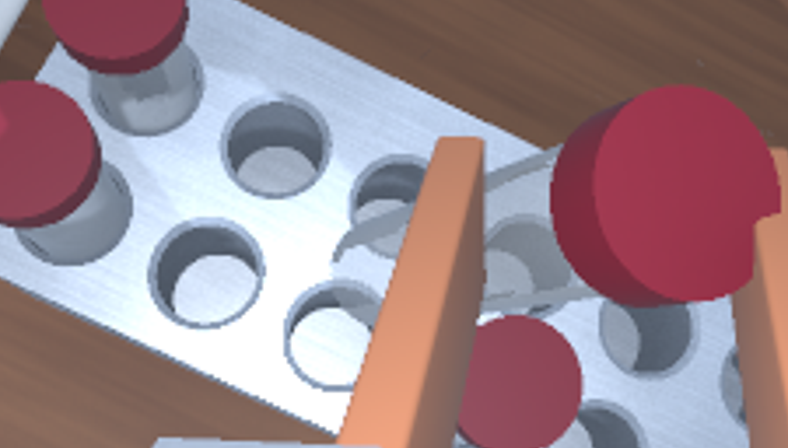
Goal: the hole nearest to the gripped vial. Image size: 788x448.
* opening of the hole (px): [339, 334]
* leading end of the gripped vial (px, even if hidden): [381, 272]
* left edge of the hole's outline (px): [289, 334]
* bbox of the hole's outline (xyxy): [289, 286, 387, 384]
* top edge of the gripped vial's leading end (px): [384, 223]
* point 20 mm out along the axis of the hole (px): [344, 325]
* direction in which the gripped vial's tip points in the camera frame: [-0.44, 0.22, 0.87]
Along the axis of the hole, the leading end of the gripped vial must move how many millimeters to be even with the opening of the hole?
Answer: Can't tell exactly from nearly end-on: roughly 35 to 61 mm. A side view would help.
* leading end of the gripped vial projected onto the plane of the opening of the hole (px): [365, 300]
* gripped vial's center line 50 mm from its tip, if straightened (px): [412, 220]
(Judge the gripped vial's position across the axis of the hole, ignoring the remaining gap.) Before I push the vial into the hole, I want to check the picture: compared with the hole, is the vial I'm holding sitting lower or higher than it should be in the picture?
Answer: higher
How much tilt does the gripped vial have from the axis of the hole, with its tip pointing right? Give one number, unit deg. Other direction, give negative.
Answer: -14
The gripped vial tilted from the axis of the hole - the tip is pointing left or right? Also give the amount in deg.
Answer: left, 14 degrees
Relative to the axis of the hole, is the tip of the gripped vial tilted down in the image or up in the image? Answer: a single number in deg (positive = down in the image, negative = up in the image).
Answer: -2
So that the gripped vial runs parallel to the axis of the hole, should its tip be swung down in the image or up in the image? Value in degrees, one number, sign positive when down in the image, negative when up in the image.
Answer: 2
